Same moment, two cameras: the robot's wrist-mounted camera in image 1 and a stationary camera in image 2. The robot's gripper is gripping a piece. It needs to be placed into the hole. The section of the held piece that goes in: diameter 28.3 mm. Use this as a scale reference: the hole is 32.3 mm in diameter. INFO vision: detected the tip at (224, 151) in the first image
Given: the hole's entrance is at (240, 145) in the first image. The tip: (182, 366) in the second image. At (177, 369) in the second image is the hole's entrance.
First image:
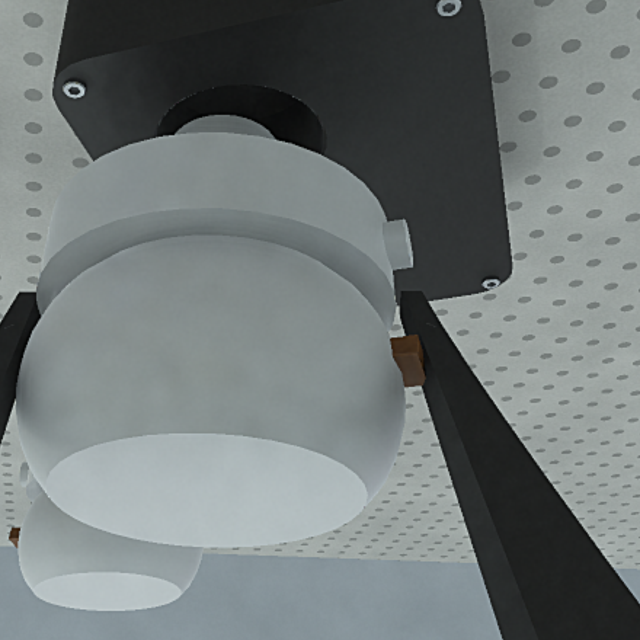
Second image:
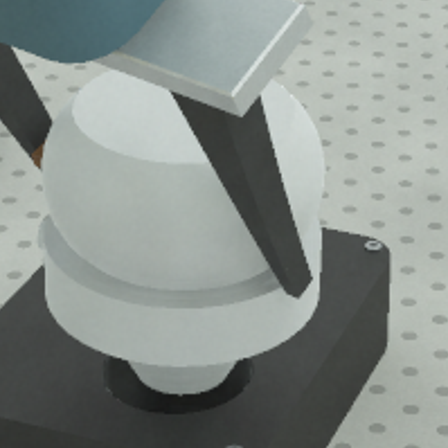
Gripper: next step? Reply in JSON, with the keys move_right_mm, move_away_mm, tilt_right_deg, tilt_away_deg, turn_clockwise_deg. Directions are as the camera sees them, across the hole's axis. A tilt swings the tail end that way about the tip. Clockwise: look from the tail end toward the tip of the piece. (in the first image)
{"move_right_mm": 3.0, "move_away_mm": 1.8, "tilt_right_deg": 2, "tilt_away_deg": 0, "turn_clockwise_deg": 0}
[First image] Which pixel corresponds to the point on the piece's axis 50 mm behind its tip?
(211, 403)
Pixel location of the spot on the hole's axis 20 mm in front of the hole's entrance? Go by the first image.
(241, 230)
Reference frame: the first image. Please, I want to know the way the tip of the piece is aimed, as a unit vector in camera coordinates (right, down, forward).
[0.02, -0.75, 0.66]
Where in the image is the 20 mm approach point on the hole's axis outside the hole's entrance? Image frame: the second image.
(175, 292)
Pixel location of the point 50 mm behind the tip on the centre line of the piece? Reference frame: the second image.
(184, 167)
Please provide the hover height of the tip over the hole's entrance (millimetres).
3.0 mm
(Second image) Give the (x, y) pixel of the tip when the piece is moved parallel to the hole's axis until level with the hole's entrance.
(182, 377)
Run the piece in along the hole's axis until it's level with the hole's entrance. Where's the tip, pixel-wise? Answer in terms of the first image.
(224, 139)
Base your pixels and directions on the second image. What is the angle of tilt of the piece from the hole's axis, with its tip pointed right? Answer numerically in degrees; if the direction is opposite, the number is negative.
-1.3
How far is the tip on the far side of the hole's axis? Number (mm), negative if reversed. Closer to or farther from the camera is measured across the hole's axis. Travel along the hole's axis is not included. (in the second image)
-3.3
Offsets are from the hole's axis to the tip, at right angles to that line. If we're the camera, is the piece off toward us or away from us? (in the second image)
toward us
